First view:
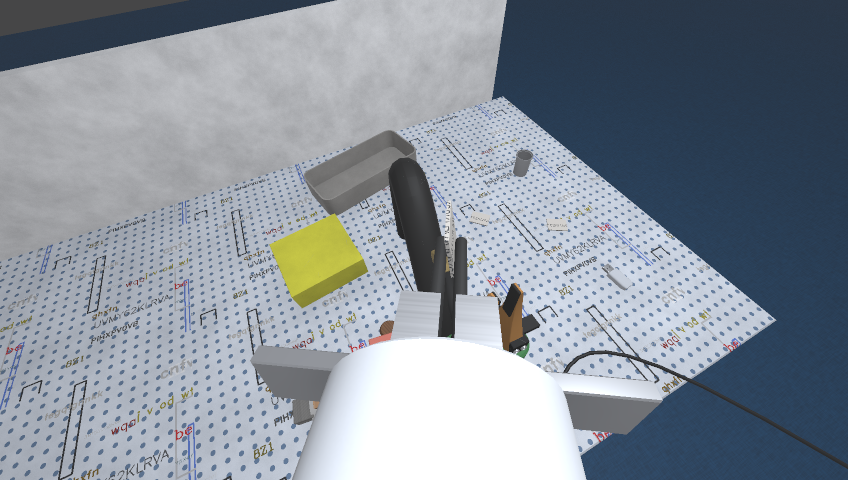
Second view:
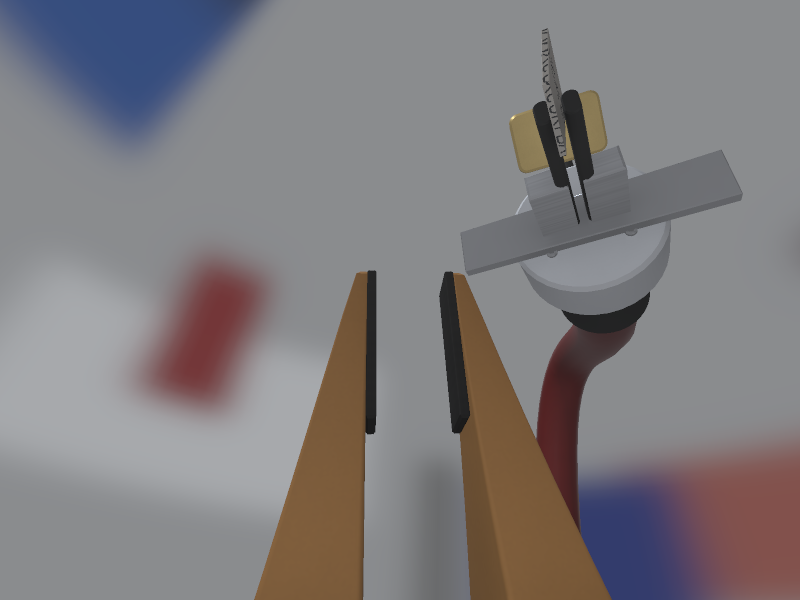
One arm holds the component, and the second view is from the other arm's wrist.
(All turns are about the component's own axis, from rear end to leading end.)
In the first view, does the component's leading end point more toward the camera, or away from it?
away
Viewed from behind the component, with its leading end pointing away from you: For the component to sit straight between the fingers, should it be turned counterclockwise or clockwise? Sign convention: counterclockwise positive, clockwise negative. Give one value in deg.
-9.4
